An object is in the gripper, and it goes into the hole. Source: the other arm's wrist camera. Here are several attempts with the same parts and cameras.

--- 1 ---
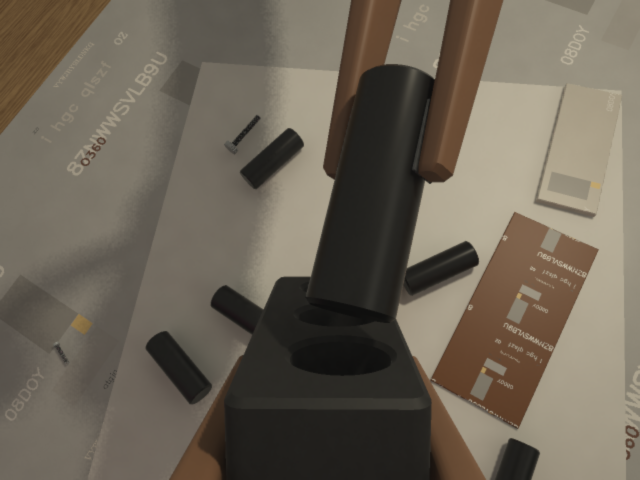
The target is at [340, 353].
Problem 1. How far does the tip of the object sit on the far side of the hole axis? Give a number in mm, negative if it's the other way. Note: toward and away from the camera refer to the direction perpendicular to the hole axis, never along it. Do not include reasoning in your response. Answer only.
2
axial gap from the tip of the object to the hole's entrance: 8 mm

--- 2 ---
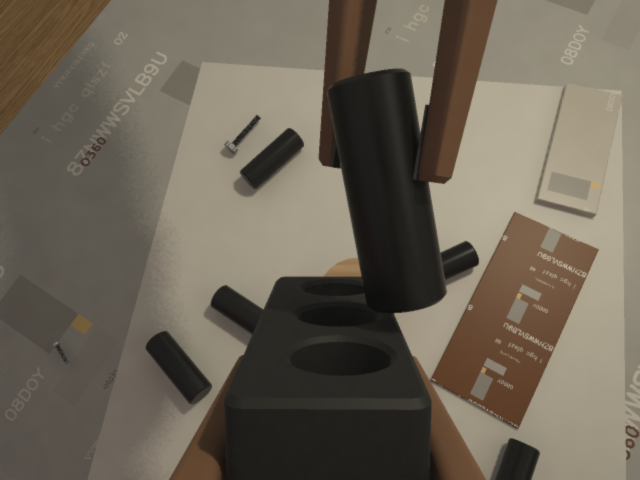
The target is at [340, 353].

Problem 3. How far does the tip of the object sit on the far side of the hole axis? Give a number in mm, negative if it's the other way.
21
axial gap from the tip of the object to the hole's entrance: 6 mm

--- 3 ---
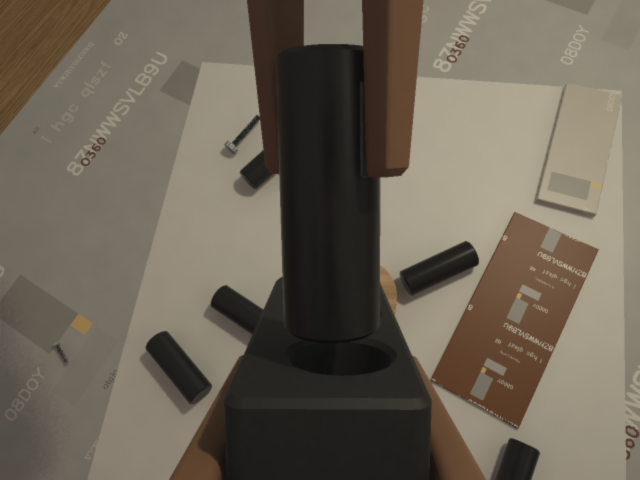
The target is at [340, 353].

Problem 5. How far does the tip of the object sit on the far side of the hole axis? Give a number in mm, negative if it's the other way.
-2
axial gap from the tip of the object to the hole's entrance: 6 mm
